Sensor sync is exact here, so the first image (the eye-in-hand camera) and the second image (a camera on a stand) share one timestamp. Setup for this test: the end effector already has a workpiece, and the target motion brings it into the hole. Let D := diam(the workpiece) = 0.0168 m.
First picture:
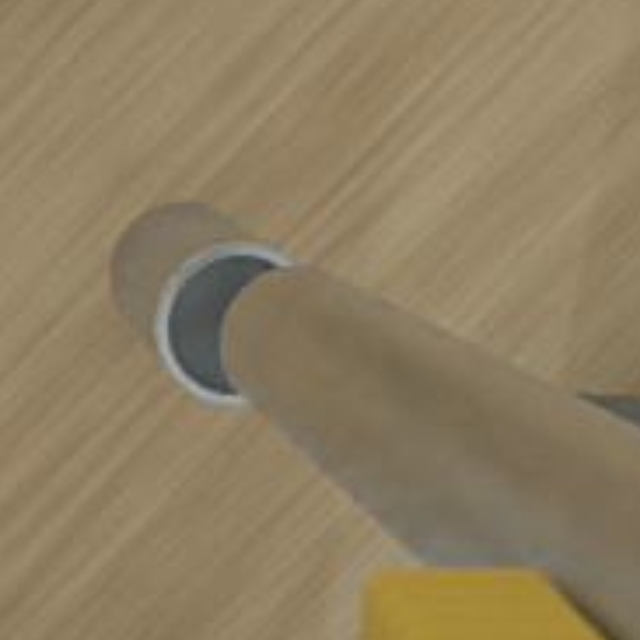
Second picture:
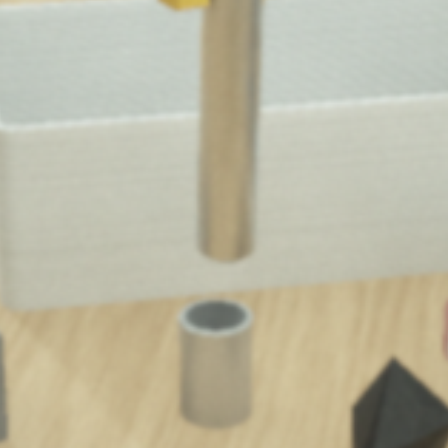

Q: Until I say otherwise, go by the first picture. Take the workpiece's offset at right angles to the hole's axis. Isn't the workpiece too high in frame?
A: Yes

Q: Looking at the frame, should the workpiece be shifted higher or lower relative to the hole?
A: Lower

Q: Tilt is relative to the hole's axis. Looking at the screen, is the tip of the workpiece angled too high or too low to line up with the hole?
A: Too low

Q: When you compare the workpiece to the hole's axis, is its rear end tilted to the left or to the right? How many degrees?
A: 0°

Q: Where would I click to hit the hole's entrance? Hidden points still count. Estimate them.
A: (239, 326)

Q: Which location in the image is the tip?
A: (292, 339)

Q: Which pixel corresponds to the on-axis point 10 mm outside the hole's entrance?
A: (261, 346)

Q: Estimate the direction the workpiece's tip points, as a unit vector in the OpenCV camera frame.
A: [-0.06, -0.12, 0.99]

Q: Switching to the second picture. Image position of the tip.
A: (225, 249)

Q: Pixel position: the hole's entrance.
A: (215, 315)

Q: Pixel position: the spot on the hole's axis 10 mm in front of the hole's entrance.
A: (215, 285)

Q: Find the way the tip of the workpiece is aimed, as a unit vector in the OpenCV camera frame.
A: [-0.05, 0.86, 0.50]

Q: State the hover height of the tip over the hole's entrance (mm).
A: 23.3 mm

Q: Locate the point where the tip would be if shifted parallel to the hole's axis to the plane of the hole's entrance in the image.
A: (225, 321)

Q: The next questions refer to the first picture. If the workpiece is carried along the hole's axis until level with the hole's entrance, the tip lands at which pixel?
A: (236, 291)

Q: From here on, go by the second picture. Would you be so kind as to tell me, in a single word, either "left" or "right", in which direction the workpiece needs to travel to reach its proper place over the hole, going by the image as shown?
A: left

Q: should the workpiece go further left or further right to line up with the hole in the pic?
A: further left
